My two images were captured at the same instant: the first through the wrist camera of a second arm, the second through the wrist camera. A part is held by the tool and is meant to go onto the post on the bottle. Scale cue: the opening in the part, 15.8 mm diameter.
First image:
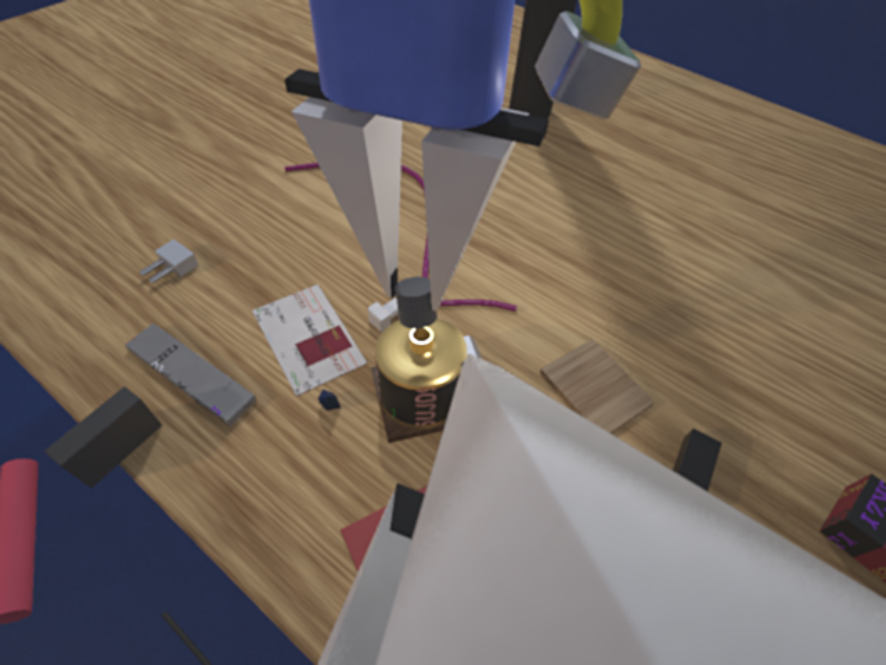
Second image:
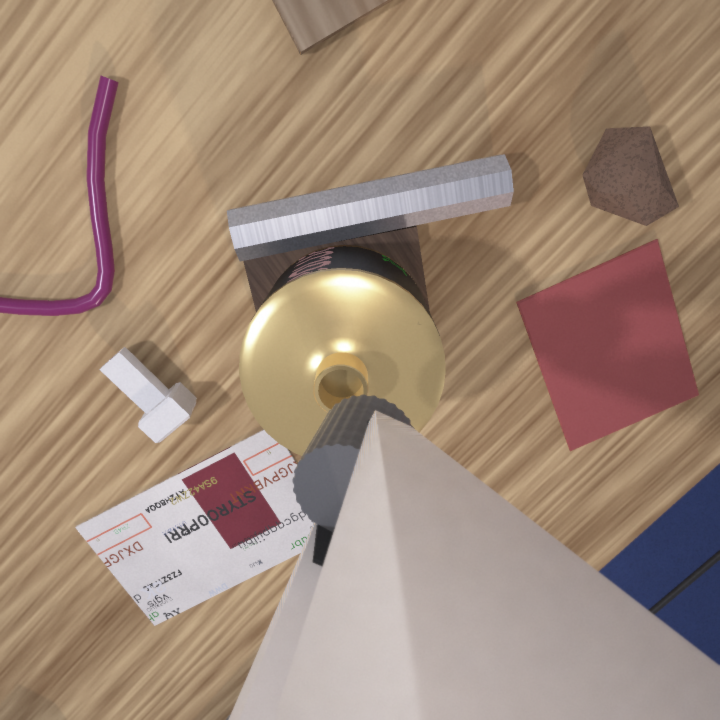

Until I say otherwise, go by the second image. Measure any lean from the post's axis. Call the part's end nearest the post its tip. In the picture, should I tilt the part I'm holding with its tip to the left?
Yes
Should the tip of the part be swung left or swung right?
It should be swung left.
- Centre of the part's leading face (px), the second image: (368, 437)
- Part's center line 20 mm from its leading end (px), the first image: (414, 287)
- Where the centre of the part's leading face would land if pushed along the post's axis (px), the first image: (418, 343)
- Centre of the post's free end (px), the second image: (340, 390)
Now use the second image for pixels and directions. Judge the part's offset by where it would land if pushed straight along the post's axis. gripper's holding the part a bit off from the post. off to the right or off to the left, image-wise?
to the right
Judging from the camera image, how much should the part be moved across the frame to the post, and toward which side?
7 mm toward the left
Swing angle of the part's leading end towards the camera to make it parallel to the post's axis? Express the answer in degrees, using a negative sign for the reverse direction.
-5
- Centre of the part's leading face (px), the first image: (418, 318)
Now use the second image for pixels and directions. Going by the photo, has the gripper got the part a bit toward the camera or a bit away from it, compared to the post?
A bit away from the camera, 2 mm.
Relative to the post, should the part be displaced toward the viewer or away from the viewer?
Toward the viewer
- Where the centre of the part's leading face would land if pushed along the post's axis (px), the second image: (367, 399)
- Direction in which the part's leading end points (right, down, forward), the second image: [0.23, -0.39, 0.89]
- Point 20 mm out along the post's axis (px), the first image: (421, 312)
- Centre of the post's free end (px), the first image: (421, 334)
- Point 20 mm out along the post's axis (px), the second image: (338, 423)
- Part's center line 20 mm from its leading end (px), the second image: (346, 489)
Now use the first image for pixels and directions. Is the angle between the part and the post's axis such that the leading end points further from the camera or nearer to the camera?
Nearer
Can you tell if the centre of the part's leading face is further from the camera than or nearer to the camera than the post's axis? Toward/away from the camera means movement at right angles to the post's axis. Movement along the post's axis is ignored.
Nearer
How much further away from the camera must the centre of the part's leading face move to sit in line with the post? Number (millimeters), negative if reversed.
7
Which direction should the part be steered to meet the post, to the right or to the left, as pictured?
It should be steered to the right.
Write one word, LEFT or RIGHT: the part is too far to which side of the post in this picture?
LEFT
